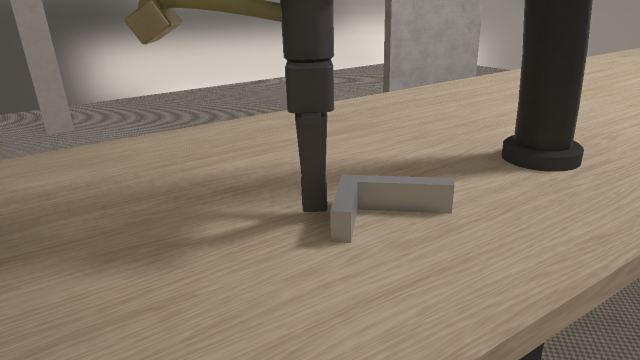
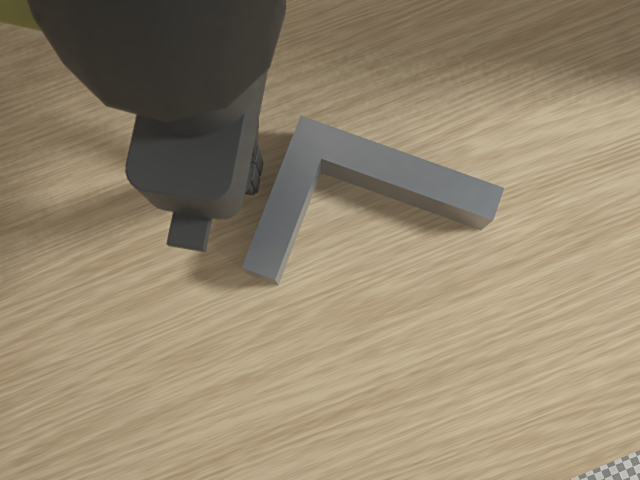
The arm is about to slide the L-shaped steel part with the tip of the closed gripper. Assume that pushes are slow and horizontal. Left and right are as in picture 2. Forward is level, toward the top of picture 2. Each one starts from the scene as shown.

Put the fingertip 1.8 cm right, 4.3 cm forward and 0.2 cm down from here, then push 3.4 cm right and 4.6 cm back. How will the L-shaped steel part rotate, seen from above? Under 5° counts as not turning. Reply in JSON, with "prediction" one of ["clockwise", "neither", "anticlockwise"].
{"prediction": "neither"}

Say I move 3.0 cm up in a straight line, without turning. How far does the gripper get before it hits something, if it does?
All the way

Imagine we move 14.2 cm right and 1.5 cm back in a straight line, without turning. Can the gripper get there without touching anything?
No
